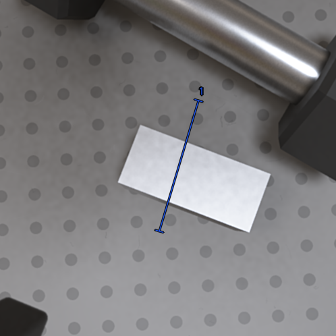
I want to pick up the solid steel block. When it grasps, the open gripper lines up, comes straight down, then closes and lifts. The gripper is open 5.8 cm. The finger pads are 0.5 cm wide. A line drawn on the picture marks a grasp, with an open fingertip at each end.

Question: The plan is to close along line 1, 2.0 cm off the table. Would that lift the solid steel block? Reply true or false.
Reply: true
